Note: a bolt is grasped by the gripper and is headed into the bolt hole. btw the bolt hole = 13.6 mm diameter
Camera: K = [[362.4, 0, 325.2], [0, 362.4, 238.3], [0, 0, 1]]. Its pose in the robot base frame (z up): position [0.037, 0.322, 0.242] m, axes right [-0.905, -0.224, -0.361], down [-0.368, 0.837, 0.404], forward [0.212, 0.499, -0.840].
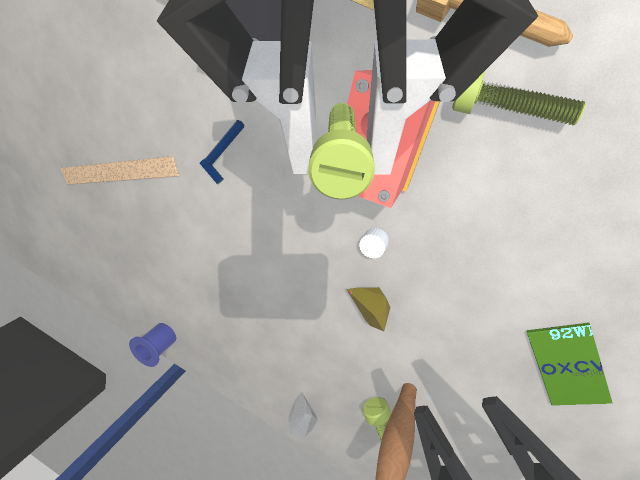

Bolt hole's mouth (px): (373, 125)
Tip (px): (342, 115)
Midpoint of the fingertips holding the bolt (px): (341, 154)
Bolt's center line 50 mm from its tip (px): (341, 161)
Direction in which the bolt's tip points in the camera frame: [0.04, -0.60, 0.80]
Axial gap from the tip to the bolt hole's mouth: 12.3 mm
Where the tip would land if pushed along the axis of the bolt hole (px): (350, 112)
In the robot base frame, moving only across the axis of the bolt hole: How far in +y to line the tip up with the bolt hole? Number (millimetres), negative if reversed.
2.3
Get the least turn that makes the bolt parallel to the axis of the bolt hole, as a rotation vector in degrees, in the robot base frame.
[7, 21, 0]
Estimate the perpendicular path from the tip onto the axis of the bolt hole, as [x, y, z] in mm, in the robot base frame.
[-13.4, 2.3, 0.0]
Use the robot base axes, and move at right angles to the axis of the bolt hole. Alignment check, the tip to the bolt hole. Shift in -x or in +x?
-x
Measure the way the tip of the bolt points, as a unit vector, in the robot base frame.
[0.35, -0.12, -0.93]
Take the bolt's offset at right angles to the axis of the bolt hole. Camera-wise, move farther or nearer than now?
Nearer
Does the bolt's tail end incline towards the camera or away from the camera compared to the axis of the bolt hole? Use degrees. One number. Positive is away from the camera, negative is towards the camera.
-12
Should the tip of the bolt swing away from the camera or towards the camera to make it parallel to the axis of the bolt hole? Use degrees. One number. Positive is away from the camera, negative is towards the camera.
-12
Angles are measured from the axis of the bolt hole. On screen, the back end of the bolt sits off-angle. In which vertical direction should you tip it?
Up
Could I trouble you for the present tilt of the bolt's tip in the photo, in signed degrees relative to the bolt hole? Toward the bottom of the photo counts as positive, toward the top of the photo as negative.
-18°
